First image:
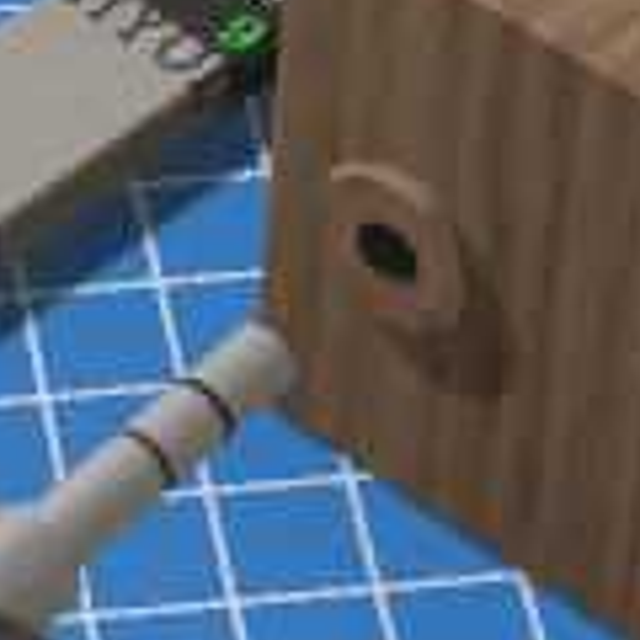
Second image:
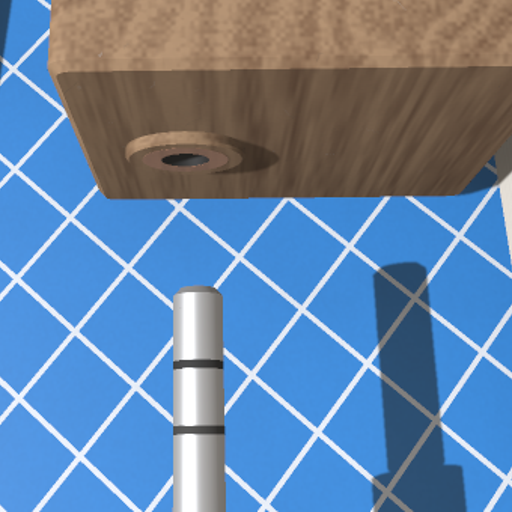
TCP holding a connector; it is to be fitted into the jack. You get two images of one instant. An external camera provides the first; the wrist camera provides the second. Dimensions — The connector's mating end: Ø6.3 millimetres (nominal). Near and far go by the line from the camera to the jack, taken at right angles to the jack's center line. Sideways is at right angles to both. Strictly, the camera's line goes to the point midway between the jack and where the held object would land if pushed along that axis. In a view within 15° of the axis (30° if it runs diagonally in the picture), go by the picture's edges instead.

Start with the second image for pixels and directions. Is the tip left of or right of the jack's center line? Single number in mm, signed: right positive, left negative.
2
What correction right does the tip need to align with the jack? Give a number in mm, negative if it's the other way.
-2
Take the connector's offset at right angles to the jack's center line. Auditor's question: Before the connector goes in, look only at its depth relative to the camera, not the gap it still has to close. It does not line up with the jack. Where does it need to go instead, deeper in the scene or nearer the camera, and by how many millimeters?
Deeper in the scene, 4 mm
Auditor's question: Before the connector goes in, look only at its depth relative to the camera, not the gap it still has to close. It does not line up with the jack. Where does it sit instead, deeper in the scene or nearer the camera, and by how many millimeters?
Nearer the camera, 4 mm
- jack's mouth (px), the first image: x=388, y=253
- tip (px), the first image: x=272, y=349
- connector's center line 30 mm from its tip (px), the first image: x=34, y=555
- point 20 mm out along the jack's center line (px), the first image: x=239, y=382
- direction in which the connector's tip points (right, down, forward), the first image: [0.69, -0.52, 0.50]
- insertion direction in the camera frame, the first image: [0.69, -0.52, 0.50]
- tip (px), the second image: x=197, y=288
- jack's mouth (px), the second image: x=185, y=159
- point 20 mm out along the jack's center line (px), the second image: x=185, y=307
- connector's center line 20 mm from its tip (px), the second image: x=199, y=457
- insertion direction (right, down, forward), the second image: [-0.01, -0.91, 0.42]
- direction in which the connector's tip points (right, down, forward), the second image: [-0.01, -0.91, 0.42]
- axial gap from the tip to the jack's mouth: 18 mm
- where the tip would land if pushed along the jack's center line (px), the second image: x=197, y=152
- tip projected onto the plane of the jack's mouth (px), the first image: x=407, y=232
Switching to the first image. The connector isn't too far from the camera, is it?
No, it isn't.
